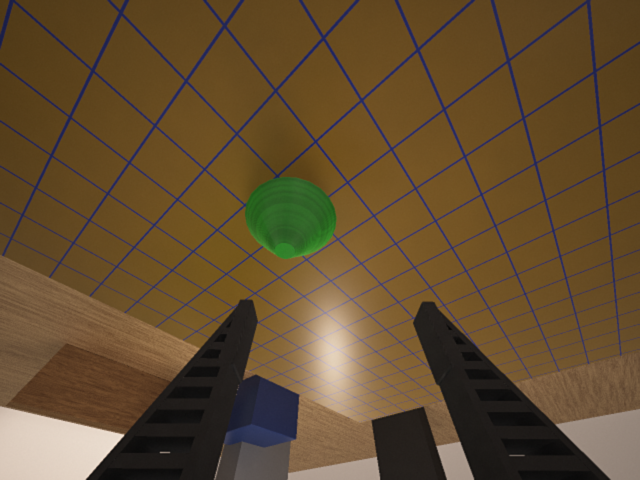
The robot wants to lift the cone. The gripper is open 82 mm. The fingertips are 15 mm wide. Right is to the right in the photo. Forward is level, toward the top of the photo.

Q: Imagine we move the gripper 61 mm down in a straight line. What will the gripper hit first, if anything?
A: The cone
